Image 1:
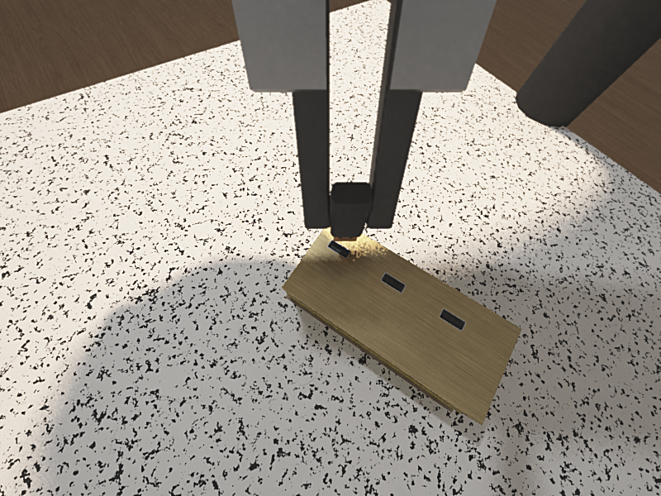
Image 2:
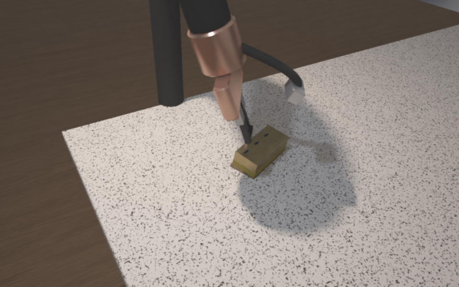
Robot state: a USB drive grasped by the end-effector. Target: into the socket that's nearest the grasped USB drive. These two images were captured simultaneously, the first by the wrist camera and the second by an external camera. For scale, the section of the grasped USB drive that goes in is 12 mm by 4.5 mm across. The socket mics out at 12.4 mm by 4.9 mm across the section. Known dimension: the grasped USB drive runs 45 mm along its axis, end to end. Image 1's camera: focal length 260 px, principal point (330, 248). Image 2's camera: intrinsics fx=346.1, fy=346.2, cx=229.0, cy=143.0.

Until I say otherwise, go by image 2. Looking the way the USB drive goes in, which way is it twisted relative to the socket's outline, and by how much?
Counterclockwise, 33°
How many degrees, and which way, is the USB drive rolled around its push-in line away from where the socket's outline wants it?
33° counterclockwise.
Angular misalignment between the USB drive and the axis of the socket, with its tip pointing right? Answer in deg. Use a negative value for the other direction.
0
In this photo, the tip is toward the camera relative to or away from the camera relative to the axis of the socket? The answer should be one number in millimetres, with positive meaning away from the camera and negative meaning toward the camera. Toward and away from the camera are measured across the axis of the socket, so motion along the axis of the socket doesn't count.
2.4
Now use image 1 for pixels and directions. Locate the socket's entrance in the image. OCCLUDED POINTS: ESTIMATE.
(339, 248)
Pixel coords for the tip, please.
(344, 237)
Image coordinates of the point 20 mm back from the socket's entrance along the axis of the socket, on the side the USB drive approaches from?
(340, 236)
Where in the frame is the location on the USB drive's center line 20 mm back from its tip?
(347, 221)
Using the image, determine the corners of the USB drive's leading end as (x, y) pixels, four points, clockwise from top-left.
(333, 233), (356, 233), (356, 241), (333, 241)
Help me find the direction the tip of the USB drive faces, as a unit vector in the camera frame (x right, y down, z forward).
[0.00, 0.31, 0.95]
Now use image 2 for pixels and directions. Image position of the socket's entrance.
(246, 151)
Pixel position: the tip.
(245, 146)
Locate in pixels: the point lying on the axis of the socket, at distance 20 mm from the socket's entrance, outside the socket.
(248, 143)
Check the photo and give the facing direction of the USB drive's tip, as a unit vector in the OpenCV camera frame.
[-0.15, 0.73, 0.67]
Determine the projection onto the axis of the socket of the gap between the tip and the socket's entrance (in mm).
10.9 mm
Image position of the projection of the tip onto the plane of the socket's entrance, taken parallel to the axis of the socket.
(244, 150)
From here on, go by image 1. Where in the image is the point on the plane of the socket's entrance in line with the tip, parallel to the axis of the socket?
(343, 244)
